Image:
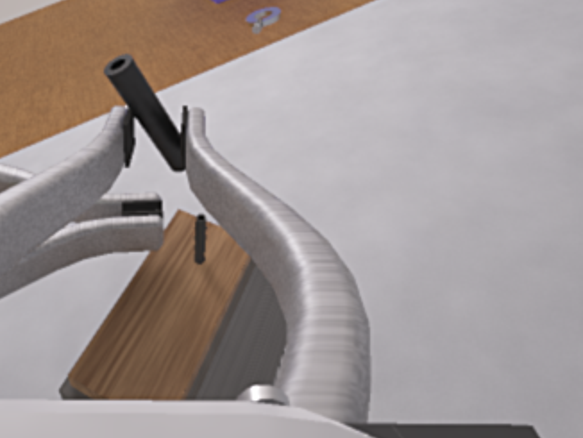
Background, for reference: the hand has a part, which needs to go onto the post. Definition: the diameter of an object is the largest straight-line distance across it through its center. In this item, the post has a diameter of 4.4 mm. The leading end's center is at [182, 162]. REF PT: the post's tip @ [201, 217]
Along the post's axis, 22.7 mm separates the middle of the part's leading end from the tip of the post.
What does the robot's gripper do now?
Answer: Tilt the part's back end 25.3° right, pivoting on its leading end. Move the part 6.3 mm right and 3.8 mm toward the camera. Then guide it straight on.
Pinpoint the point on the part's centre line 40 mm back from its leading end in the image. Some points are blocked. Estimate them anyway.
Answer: [119, 66]
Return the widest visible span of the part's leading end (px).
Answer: 27 px
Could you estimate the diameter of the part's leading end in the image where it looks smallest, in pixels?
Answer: 18 px
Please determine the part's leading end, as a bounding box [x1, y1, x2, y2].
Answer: [170, 152, 195, 173]
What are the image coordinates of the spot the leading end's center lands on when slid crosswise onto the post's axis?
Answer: [203, 171]
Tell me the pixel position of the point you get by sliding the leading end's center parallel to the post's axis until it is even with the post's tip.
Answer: [182, 208]
